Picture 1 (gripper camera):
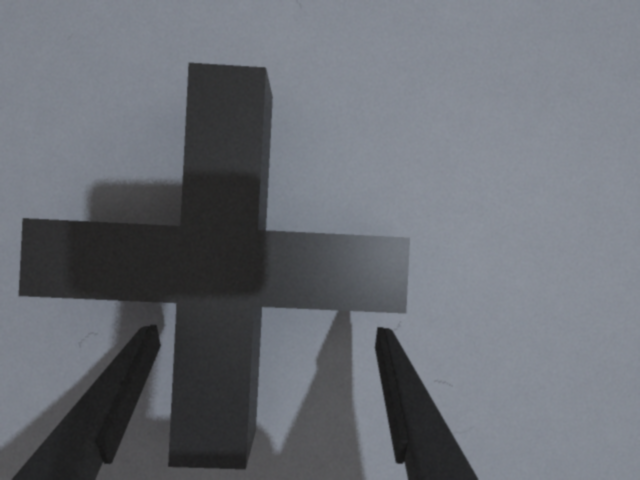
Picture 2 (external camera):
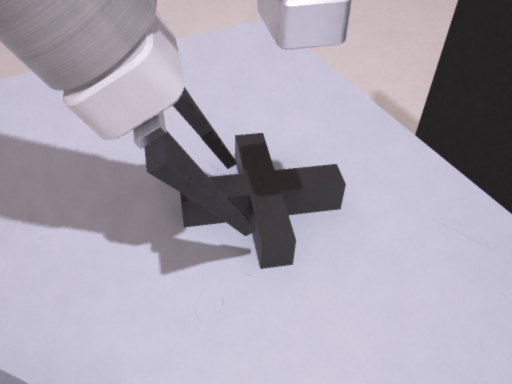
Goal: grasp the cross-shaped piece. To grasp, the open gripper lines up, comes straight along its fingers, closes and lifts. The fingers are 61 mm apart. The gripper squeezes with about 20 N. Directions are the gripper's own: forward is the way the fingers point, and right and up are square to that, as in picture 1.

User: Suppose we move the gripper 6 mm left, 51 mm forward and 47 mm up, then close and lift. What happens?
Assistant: It's held firmly, and lifts cleanly.

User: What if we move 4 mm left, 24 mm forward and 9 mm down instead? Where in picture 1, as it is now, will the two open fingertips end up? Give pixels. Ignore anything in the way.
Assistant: (172, 307) and (351, 309)

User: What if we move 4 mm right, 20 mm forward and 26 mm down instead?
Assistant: (200, 352) and (373, 353)
